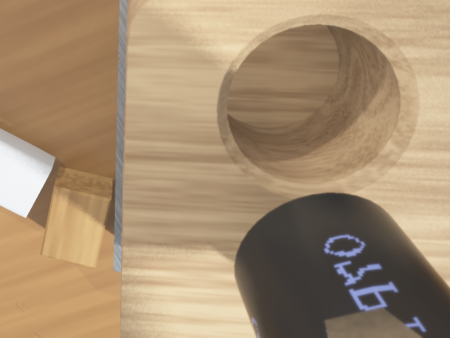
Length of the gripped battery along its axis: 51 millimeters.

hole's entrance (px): (316, 110)
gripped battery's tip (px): (316, 259)
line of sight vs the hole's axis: 25°
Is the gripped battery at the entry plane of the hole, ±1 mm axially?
no
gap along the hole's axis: 10 mm
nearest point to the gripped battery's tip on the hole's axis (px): (337, 130)
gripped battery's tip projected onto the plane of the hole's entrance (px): (298, 227)
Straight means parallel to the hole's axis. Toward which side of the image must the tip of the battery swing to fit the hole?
Right
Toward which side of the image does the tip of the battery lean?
Left
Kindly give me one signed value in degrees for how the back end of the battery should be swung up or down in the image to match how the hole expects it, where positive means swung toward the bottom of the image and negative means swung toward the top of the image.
-10°
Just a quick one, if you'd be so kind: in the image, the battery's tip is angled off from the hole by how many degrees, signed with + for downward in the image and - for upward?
-10°
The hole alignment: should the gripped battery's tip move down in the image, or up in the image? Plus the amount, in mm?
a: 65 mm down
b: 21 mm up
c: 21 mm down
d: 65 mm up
b
